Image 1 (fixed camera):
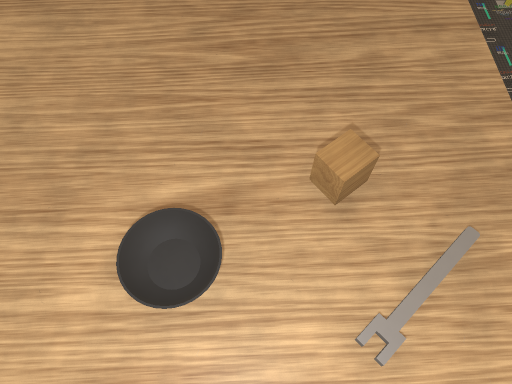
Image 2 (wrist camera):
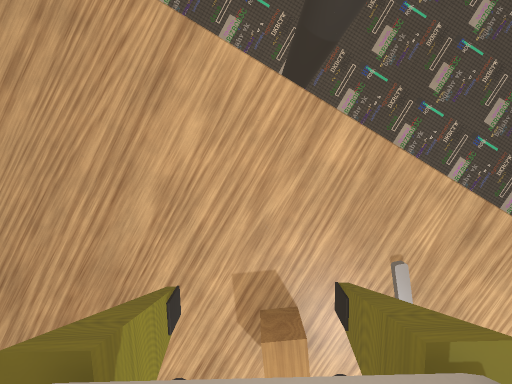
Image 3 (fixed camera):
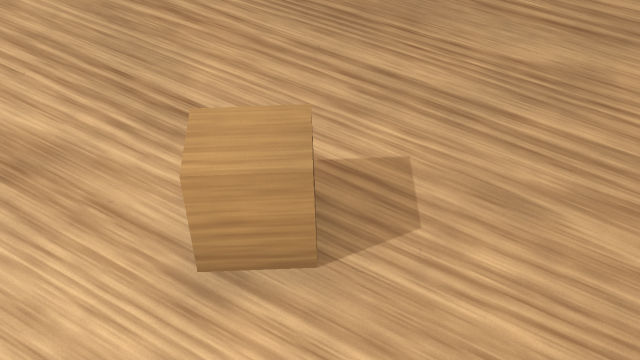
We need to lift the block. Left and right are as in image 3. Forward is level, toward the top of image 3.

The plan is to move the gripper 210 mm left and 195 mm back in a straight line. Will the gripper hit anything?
No.
